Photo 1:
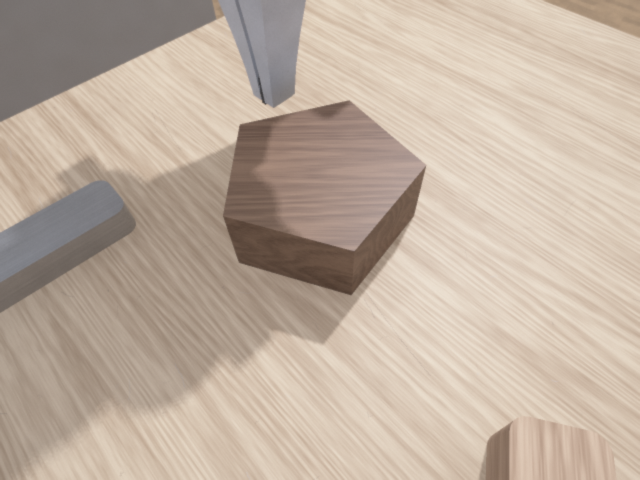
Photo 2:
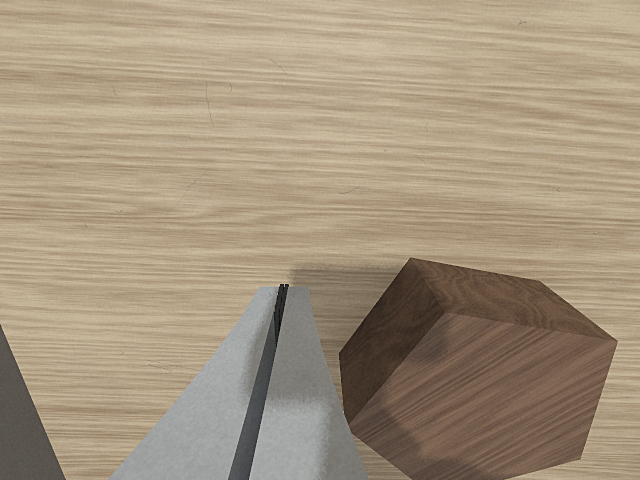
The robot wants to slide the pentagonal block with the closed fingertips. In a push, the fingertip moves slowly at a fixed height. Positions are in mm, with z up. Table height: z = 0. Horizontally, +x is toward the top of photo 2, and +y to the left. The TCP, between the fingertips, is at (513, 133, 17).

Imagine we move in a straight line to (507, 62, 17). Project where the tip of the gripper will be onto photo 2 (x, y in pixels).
(504, 319)

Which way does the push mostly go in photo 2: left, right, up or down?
right

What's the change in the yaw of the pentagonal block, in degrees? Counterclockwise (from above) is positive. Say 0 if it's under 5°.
-41
